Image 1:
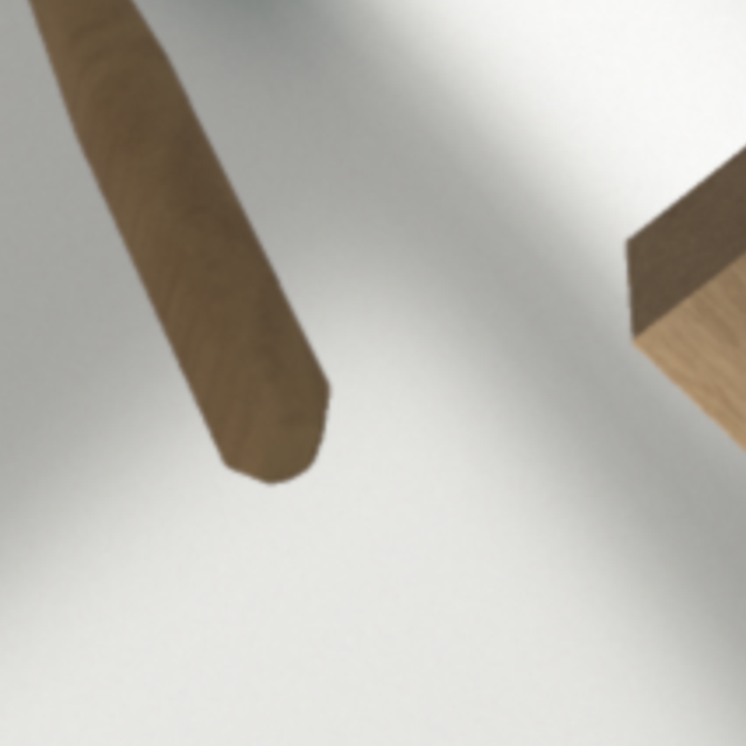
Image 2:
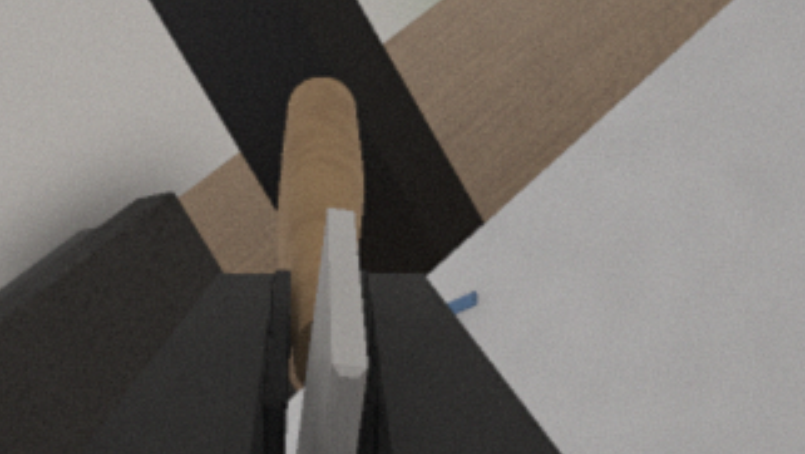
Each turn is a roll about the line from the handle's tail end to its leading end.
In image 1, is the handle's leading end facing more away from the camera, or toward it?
toward
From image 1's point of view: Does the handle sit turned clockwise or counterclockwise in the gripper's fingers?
counterclockwise
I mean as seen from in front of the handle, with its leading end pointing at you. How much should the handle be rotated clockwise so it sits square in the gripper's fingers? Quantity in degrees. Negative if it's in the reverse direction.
7.0
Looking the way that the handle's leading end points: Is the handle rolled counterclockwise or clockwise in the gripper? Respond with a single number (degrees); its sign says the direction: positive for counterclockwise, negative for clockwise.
-7.0
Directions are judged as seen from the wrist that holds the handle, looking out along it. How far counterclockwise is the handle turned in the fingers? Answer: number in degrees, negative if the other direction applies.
-7.0
